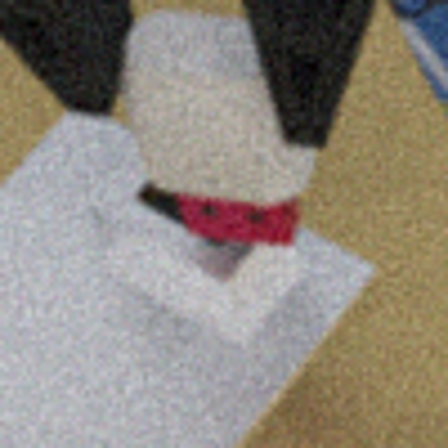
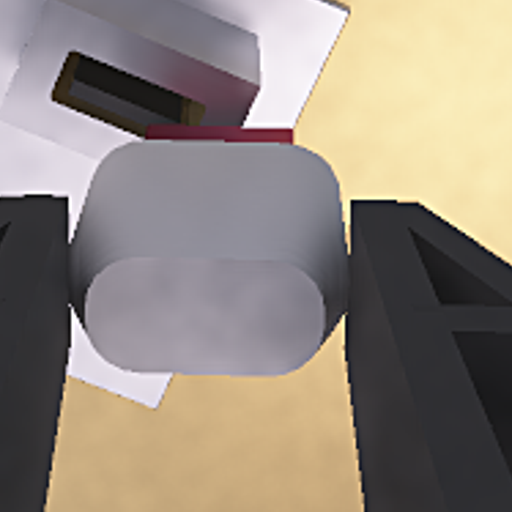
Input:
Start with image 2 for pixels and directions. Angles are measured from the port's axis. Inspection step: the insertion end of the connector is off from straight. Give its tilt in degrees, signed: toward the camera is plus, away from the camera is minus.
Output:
-3°

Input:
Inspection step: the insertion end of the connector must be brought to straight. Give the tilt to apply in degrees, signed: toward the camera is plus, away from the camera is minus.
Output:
3°

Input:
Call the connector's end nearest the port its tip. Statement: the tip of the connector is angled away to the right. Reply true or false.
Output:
true

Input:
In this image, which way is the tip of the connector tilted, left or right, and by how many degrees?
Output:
Right, 2 degrees

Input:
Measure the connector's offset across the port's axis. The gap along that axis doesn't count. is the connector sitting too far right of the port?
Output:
yes

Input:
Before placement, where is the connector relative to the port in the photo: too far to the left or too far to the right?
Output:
It's too far to the right.

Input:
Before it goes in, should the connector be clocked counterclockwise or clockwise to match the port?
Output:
clockwise

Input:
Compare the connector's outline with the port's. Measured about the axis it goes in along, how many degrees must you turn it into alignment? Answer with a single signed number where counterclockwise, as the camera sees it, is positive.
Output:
-23 degrees

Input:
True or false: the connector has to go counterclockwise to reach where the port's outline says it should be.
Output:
False.

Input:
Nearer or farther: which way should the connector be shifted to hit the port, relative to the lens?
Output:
Nearer

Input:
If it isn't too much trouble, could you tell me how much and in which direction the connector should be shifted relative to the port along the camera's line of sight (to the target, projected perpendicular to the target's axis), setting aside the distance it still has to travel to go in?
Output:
2 mm toward the camera
